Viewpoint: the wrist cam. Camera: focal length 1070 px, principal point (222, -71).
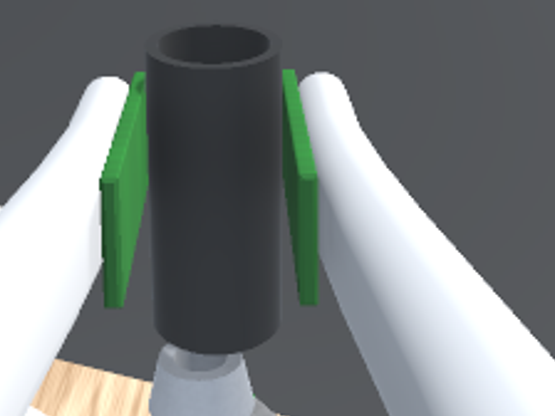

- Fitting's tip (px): (200, 356)
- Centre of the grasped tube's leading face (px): (217, 316)
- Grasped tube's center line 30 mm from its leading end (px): (214, 94)
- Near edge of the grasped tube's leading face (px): (218, 356)
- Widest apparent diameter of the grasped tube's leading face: 129 px
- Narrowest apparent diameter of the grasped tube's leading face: 76 px
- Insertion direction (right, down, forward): [0.01, 0.99, 0.16]
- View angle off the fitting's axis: 59 deg
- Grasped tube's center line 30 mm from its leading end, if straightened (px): (213, 87)
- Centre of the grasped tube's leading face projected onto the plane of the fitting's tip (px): (217, 335)

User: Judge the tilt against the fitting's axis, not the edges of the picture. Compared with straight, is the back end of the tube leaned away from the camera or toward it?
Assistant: Toward the camera

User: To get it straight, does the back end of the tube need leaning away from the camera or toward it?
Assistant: Away from the camera

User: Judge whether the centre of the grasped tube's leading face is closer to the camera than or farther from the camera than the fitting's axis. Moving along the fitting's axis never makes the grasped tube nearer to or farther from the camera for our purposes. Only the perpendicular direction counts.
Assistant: Farther

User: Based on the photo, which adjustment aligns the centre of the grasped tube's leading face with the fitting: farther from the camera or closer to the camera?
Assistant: Closer
